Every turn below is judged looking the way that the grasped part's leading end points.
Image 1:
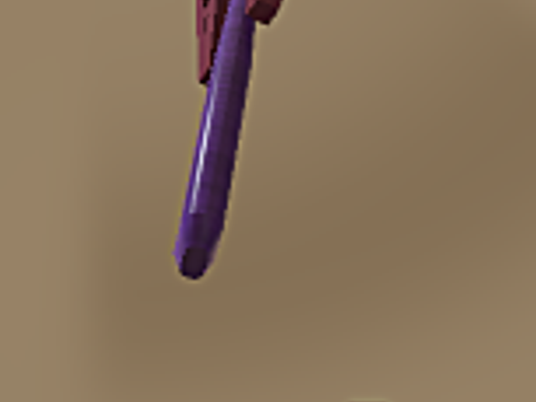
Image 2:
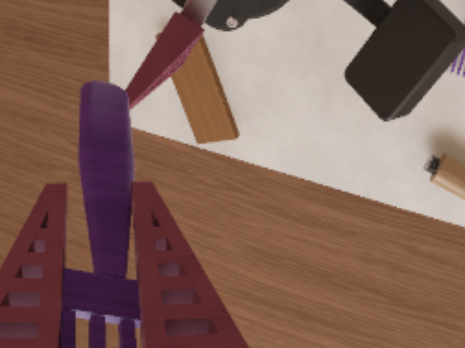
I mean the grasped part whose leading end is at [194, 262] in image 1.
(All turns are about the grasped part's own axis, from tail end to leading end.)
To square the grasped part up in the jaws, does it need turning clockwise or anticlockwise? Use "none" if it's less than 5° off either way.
Anticlockwise
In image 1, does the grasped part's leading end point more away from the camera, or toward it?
Toward
